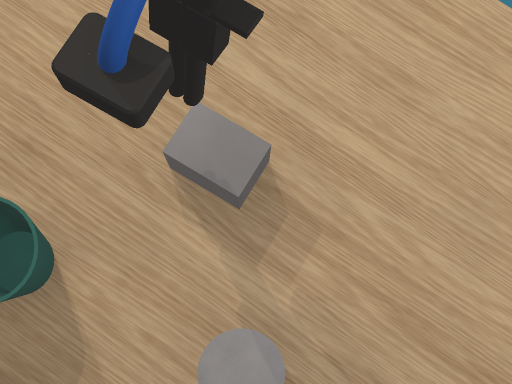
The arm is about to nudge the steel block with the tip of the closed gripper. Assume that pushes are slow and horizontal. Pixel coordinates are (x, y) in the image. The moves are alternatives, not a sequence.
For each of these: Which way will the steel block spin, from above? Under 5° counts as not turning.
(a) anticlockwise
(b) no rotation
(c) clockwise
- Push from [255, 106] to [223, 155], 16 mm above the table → b
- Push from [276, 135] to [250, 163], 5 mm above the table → c
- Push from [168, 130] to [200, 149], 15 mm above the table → b
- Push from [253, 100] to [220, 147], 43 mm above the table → b
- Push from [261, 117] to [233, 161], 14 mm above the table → c
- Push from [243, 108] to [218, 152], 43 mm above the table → b
